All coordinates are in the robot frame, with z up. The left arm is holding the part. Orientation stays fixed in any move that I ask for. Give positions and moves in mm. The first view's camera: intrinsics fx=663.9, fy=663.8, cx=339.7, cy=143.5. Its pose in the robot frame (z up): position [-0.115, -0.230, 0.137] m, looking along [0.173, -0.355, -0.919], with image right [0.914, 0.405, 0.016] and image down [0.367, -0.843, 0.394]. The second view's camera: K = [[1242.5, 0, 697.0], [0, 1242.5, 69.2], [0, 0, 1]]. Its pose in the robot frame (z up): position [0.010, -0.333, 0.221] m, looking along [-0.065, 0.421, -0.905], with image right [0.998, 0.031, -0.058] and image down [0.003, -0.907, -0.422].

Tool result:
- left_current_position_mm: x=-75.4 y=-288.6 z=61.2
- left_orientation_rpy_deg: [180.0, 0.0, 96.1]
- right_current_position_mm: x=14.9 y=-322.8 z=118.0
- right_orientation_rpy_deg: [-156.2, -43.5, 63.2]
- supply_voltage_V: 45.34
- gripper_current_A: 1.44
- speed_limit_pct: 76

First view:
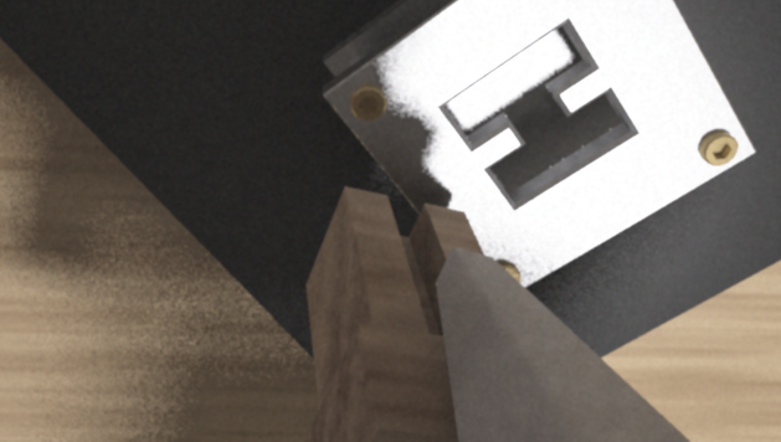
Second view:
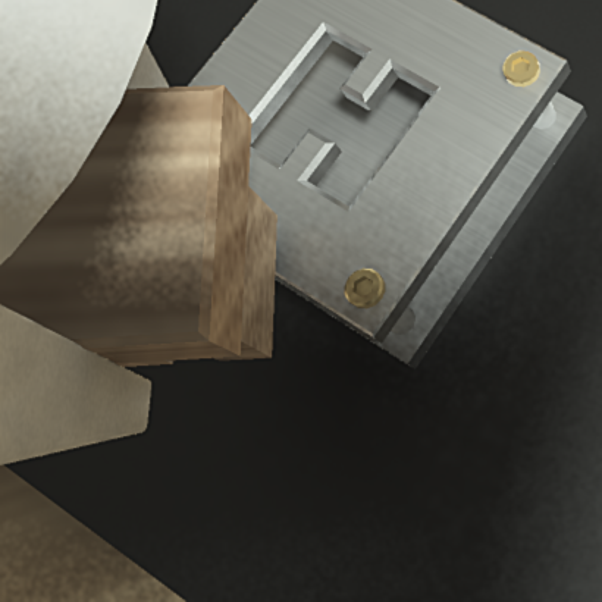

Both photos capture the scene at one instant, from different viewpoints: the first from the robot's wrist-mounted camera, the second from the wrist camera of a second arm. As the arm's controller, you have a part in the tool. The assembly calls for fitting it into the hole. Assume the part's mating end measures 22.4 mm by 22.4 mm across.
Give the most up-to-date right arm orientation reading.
[-156.2, -43.5, 63.2]

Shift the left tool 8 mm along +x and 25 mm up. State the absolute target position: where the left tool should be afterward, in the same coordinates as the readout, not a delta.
x=-67.4 y=-288.6 z=86.2
